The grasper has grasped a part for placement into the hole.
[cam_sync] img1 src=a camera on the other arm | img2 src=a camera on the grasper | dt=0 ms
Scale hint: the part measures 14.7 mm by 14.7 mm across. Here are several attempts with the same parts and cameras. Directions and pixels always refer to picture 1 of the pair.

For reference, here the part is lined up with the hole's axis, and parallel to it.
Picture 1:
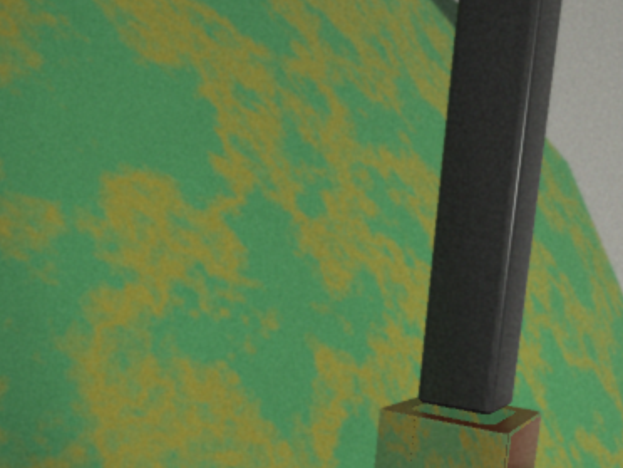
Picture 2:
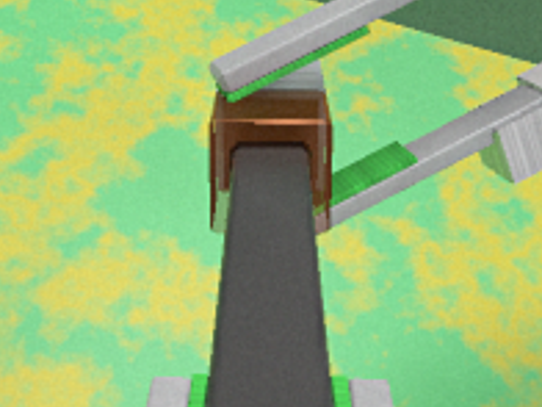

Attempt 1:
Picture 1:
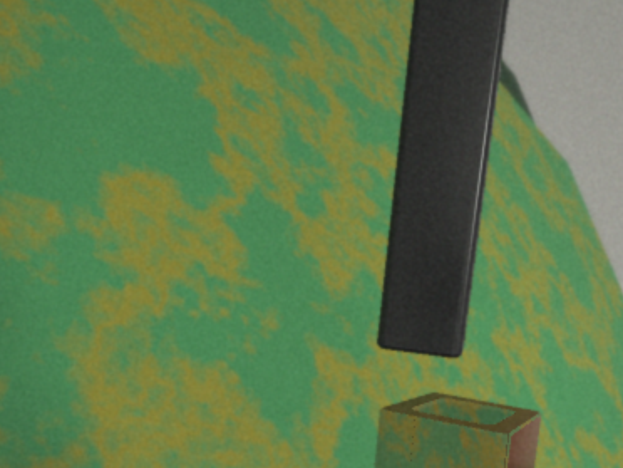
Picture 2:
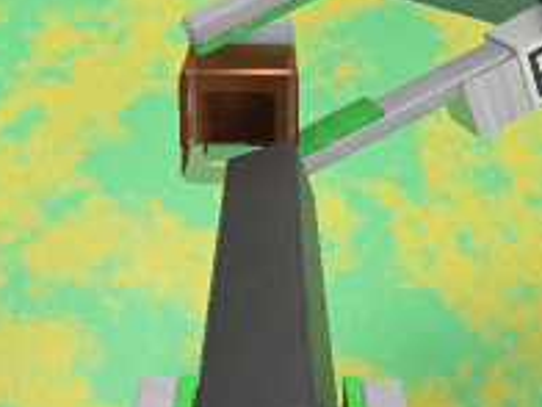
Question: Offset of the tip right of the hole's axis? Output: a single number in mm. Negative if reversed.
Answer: -9.1
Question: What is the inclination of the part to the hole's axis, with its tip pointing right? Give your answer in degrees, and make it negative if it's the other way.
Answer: -1
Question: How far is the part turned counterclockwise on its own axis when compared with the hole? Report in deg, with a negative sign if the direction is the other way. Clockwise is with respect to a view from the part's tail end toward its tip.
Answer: 19
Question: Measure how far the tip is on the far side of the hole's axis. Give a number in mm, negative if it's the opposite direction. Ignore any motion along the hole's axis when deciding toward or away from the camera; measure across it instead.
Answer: -3.4
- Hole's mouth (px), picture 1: (465, 410)
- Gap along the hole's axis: 10.9 mm

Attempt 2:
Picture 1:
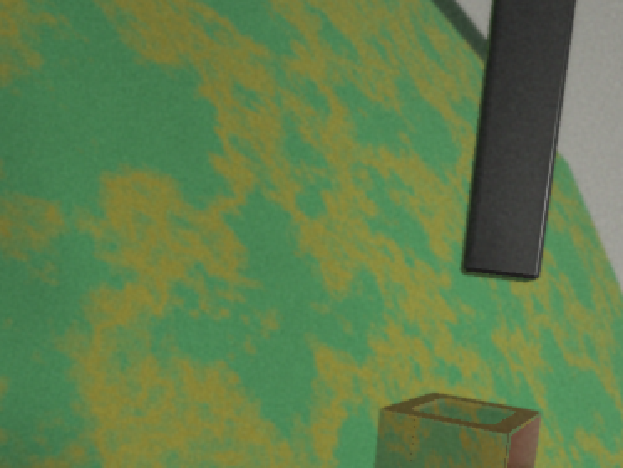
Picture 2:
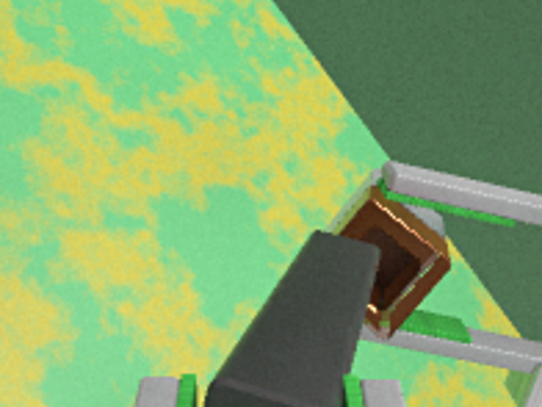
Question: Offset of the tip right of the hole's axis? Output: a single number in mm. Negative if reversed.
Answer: 3.3
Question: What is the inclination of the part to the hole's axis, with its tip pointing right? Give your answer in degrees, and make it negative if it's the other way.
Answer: 0
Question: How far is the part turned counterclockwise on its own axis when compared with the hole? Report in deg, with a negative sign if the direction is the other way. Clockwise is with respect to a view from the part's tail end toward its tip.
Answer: 24
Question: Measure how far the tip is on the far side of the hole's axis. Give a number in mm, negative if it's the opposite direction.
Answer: 8.9
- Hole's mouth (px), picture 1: (465, 410)
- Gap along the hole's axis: 25.6 mm

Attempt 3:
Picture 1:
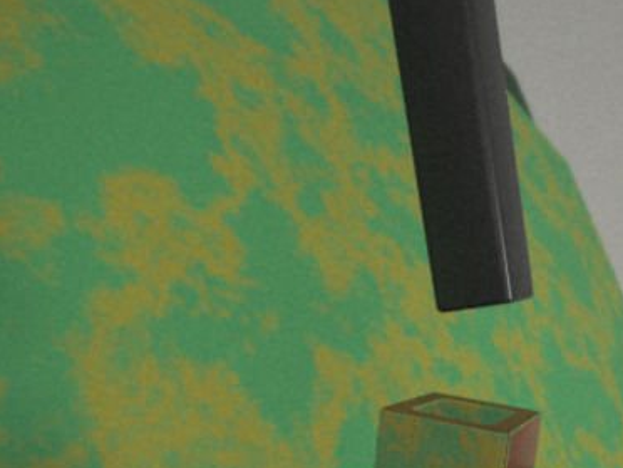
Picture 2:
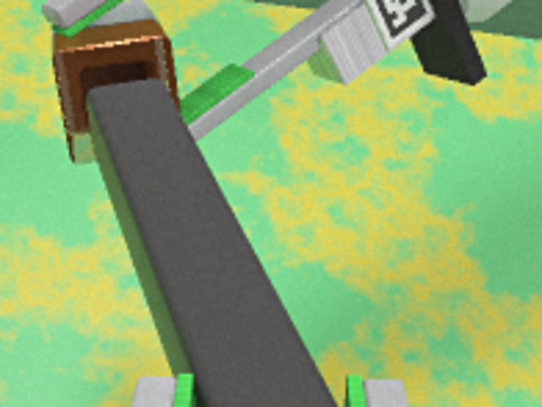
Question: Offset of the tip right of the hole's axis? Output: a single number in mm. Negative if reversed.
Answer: 1.8
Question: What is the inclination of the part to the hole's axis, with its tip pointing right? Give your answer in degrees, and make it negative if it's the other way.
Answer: 15
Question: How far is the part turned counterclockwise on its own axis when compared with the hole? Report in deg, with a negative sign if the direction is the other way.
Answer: -2
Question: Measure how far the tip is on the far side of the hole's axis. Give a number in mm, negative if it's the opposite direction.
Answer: -1.0
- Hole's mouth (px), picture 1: (465, 410)
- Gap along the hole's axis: 20.0 mm

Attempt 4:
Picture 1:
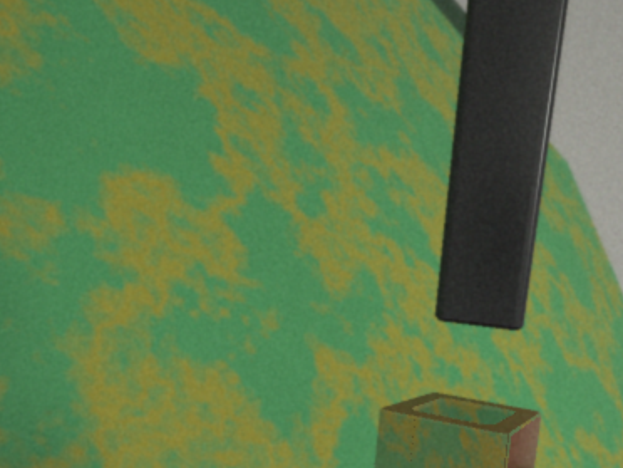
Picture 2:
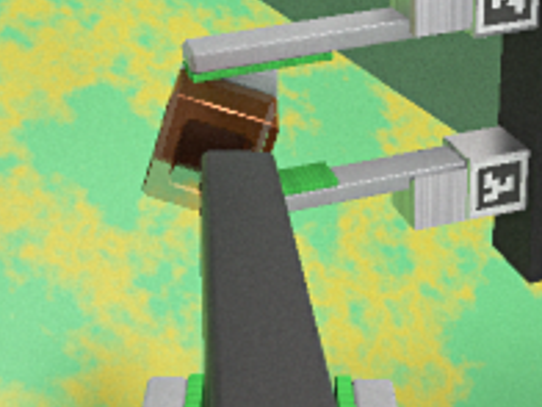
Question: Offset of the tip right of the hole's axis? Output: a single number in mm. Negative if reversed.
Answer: 1.0
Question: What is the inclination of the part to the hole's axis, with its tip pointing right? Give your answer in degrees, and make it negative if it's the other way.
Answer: 0
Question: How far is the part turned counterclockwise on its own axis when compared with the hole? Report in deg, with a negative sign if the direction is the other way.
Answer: 16
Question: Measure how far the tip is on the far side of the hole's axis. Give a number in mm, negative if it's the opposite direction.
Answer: -6.6
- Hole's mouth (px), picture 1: (465, 410)
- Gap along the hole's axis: 17.3 mm
